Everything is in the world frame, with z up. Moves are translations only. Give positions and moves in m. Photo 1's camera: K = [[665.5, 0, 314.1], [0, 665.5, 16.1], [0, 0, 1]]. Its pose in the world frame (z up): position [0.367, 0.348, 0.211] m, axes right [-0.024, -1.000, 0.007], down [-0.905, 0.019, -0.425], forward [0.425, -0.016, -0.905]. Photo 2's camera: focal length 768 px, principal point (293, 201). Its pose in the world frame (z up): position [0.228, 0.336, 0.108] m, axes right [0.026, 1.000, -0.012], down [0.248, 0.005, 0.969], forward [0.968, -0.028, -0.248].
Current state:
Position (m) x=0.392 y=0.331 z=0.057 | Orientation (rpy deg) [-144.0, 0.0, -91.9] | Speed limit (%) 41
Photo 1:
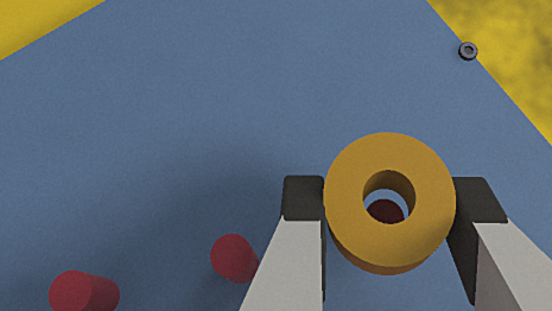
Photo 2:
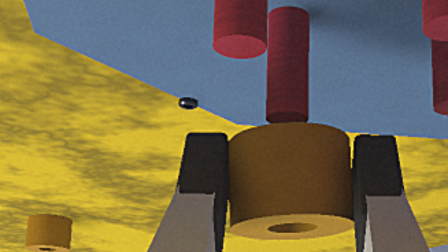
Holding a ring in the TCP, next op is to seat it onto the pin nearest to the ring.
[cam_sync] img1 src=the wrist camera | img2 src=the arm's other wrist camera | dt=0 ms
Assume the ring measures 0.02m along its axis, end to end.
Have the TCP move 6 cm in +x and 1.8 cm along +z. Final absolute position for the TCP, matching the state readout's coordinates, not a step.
x=0.452 y=0.331 z=0.075
